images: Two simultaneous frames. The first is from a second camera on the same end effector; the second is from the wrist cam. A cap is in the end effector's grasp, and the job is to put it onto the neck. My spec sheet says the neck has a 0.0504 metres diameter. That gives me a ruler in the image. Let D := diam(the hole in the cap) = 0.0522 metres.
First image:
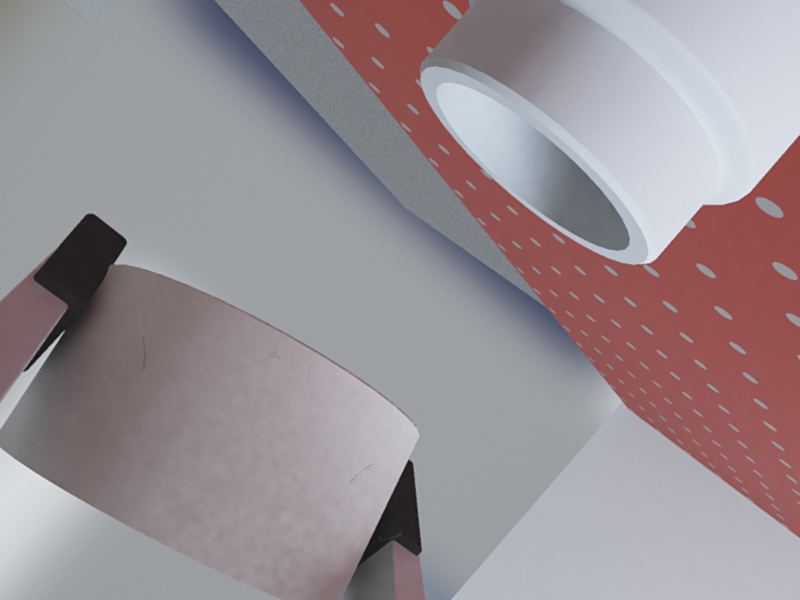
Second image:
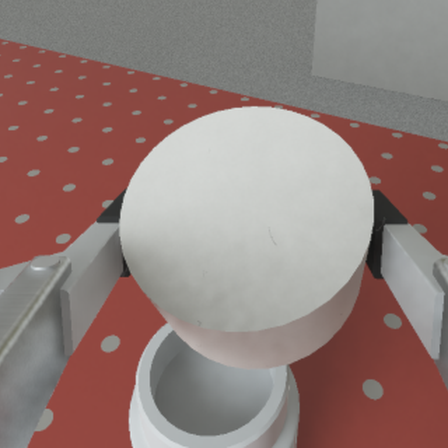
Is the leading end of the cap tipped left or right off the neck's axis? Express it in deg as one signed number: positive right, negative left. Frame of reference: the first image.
-12
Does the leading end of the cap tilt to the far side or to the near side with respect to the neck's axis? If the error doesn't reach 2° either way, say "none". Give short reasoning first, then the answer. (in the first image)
If it were straight, the cap would be seen about 99° from end-on
It's seen about 81° from end-on
Its tail end leans 99 - 81 = 18° to the near side, so its leading end points to the far side
Answer: far side
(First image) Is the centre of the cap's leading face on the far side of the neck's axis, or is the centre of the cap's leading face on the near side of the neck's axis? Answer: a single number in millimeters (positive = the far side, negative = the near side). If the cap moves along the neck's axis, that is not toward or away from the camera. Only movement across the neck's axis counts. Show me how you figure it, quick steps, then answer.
The first image: leading end at [264, 358], neck at [529, 170]
The second image: leading end at [256, 254], neck at [213, 367]
Let g be the gap along the axis, d the offset away from the first image's camera, and s the offset to the right in the first image
s ≈ -12.6 mm
In the first image it looks 49.0 mm out along the axis: 0.97 g + 0.24 d + 0.01 s = 49.0
In the second image it looks 25.1 mm out along the axis: 0.54 g + 0.83 d - 0.16 s = 25.1
Solving: g = 52.2 mm, d = -6.1 mm
Answer: -6.1
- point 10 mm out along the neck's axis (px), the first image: [490, 214]
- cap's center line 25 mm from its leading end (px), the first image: [182, 502]
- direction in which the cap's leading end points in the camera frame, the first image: [0.44, -0.85, 0.29]
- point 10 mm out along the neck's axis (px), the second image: [212, 347]
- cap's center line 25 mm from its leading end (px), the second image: [245, 206]
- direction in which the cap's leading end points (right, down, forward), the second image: [0.11, 0.65, 0.75]
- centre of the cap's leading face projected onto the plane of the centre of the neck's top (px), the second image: [255, 371]
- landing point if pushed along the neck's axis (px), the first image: [477, 112]
